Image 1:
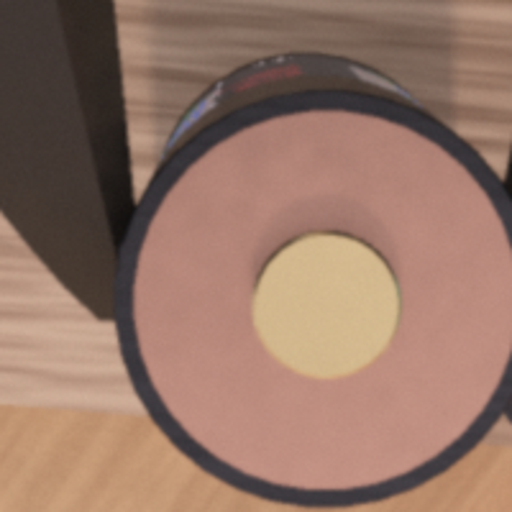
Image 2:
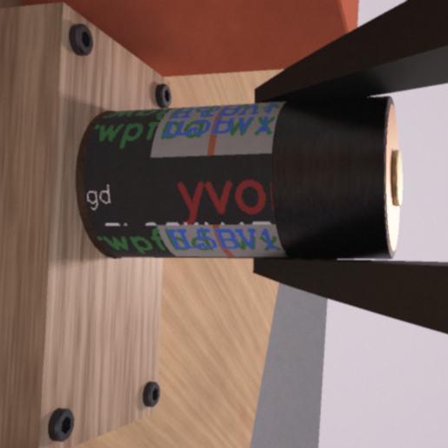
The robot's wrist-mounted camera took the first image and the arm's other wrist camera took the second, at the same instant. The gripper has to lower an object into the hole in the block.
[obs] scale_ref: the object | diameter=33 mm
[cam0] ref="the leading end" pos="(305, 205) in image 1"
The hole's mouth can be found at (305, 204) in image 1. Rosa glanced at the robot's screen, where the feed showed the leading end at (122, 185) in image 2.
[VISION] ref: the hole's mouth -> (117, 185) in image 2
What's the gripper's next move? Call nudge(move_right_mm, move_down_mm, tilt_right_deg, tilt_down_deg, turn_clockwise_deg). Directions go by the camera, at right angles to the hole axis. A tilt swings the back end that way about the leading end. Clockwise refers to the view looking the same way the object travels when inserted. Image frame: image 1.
nudge(0.0, 0.1, 0, 0, 0)
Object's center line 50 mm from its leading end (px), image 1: (321, 279)
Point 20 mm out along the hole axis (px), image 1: (309, 229)
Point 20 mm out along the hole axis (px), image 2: (199, 183)
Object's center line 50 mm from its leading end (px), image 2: (340, 179)
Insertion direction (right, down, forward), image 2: [-0.97, 0.00, 0.24]
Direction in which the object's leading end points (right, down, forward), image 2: [-0.97, 0.00, 0.24]
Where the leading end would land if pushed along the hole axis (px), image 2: (117, 185)
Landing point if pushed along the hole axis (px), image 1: (305, 204)
